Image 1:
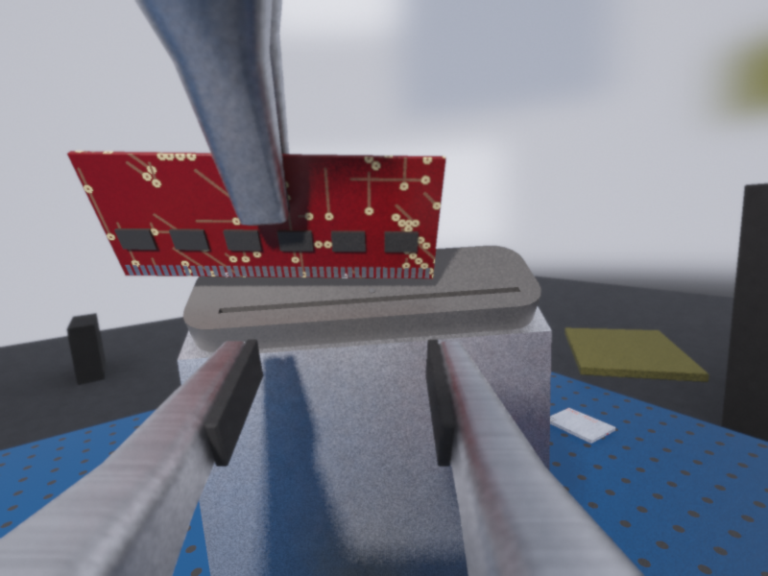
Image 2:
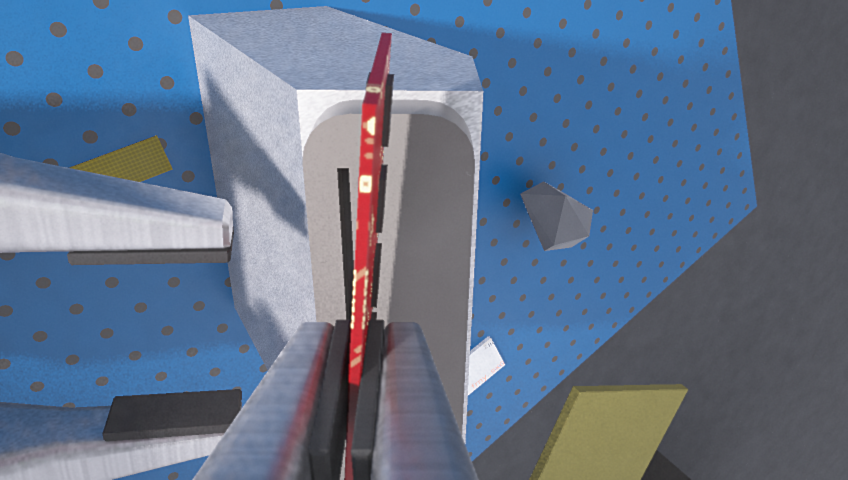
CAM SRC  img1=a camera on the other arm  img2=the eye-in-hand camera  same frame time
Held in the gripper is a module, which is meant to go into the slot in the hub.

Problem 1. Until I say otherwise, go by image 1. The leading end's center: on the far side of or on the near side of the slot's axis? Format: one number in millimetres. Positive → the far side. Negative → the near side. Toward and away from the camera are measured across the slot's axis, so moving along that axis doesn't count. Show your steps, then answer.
Image 1: leading end at [280, 276], slot at [372, 299]
Image 2: leading end at [371, 272], slot at [353, 358]
Let g be the gap along the axis, d the offset away from image 1's camera, and s the offset to the right in image 1
s ≈ -25.4 mm
In image 1 it looks 7.9 mm out along the axis: 0.75 g + 0.65 d + 0.09 s = 7.9
In image 2 it looks 0.8 mm across the axis (right is positive): 0.97 d + 0.26 s = 0.8
Solving: g = 7.0 mm, d = 7.6 mm
So: 7.6
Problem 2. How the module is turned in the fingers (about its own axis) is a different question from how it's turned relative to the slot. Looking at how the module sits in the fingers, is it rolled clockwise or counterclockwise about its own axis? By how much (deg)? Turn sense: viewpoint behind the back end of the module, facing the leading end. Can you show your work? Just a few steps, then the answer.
Across its leading end, its midline runs from [134, 274] to [425, 277]
Square in the fingers, that would run from [128, 283] to [423, 269]
So it's rolled about 5° clockwise
So: 5 degrees clockwise
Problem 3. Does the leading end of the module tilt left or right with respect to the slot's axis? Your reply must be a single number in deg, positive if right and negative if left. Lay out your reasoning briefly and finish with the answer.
Leading end at [280, 276]
10 mm back along its center line: [275, 247]
If it were straight, that would be at [274, 247]
The difference has a component of 1.1 px right
At about 3.76 px/mm, that's 1.1 / 3.76 = 0.3 mm
Its back end leans asin(0.3 / 10) = 2° that way, so its leading end points left
So: -2
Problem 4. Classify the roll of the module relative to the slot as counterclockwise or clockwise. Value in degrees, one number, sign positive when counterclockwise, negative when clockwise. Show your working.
Across its leading end, its midline runs from [134, 274] to [425, 277]
Matched to the slot, that would run from [128, 282] to [423, 269]
So it's rolled about 5° clockwise
So: -5
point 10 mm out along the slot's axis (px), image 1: [371, 272]
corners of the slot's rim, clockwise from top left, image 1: [225, 307], [513, 287], [515, 292], [223, 313]
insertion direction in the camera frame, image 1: [0.01, 0.77, 0.63]
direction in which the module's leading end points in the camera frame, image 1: [-0.02, 0.77, 0.63]
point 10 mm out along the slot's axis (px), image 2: [348, 390]
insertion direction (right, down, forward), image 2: [0.00, -0.47, 0.88]
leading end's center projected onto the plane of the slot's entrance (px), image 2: [374, 254]
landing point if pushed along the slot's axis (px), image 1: [284, 294]
